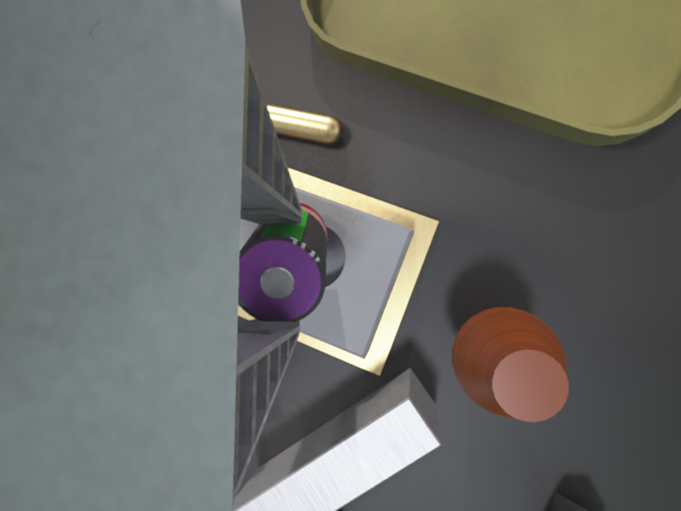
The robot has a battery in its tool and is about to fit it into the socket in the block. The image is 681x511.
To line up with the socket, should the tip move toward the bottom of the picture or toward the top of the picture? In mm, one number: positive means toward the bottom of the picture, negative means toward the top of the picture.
8.1
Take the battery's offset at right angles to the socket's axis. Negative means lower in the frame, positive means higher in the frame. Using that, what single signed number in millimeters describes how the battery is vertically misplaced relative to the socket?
+8.1 mm
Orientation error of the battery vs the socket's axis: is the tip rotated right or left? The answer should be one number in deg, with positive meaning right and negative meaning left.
-10
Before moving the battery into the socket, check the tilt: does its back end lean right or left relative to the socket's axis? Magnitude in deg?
right, 10 degrees
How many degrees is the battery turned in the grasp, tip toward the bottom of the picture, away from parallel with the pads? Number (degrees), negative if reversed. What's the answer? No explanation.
-20
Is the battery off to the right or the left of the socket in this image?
The left
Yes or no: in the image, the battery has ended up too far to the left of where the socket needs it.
Yes
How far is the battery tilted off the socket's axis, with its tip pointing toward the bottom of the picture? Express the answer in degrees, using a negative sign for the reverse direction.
-18
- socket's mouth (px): (312, 256)
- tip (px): (293, 235)
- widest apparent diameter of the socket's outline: 66 px
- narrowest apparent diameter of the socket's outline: 64 px
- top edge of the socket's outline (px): (312, 223)
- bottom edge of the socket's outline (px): (312, 289)
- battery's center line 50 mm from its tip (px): (277, 281)
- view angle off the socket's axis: 13 degrees
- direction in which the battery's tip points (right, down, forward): [-0.02, -0.30, 0.95]
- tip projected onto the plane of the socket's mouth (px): (302, 237)
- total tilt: 21 degrees
